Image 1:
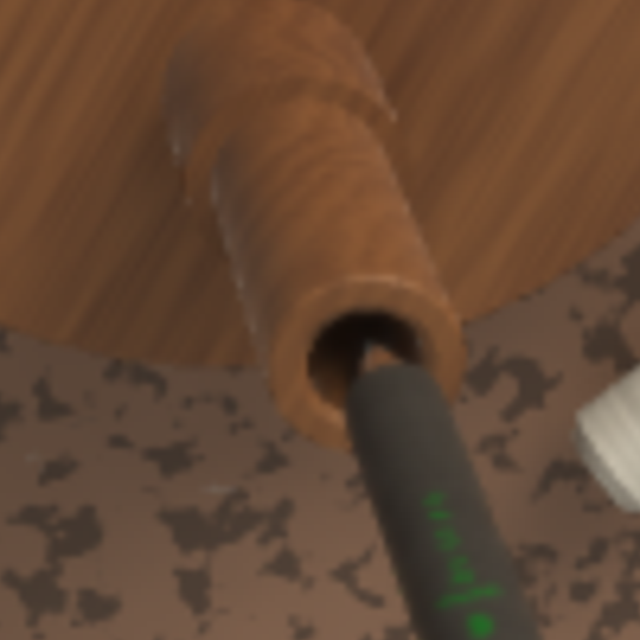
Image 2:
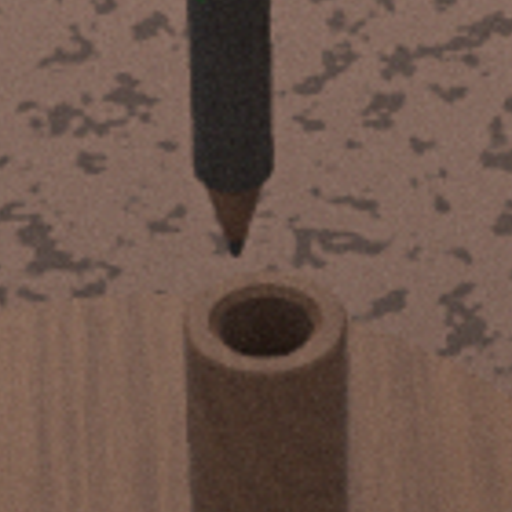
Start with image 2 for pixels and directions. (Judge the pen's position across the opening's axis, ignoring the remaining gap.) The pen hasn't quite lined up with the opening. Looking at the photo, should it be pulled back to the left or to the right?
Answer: It should be pulled back to the right.

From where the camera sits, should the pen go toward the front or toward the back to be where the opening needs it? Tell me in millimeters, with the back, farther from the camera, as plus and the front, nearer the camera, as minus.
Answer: -3.1 mm
